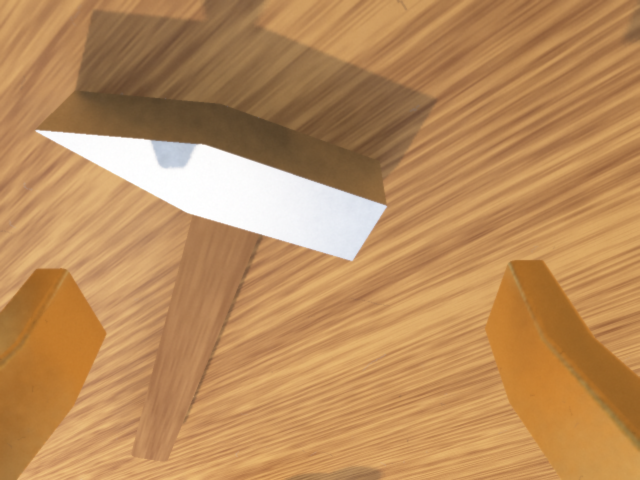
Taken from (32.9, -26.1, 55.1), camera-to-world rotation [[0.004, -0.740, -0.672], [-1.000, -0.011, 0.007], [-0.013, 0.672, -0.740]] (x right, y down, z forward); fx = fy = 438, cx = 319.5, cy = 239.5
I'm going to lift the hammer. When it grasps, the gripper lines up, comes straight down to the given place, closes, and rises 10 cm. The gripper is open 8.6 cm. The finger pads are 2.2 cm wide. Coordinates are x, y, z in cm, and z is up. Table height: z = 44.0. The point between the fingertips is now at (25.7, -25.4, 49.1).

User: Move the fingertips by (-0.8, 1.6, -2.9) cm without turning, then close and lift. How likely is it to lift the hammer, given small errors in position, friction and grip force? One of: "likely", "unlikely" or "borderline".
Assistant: borderline

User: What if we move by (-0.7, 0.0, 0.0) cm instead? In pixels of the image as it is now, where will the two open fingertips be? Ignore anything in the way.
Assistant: (99, 323) and (487, 318)
